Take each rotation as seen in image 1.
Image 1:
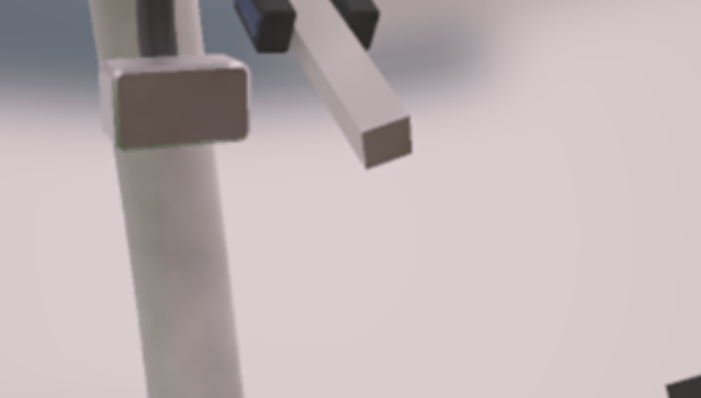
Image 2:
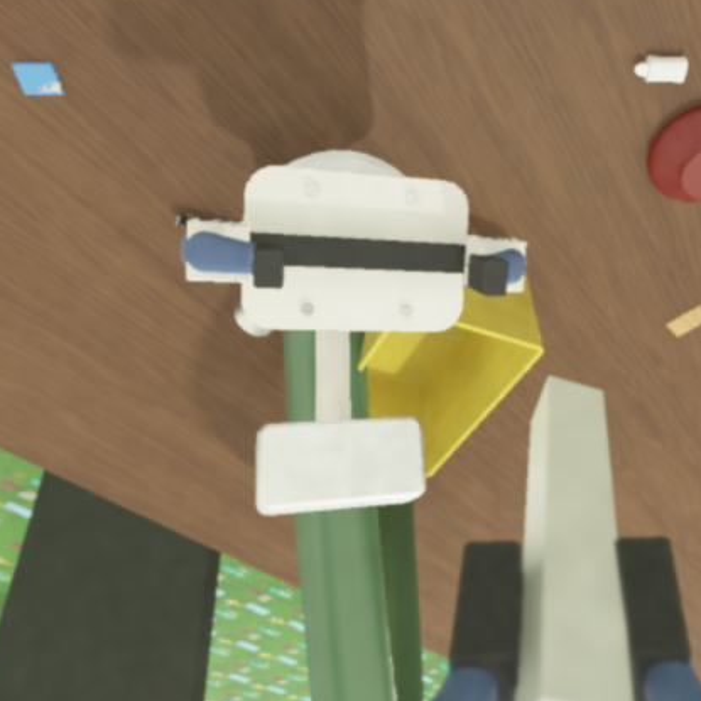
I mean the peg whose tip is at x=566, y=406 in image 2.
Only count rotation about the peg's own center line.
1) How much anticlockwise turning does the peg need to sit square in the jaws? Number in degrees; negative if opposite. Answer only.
-20
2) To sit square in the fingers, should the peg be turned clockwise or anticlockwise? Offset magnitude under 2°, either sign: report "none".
clockwise
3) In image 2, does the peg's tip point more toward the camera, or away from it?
away
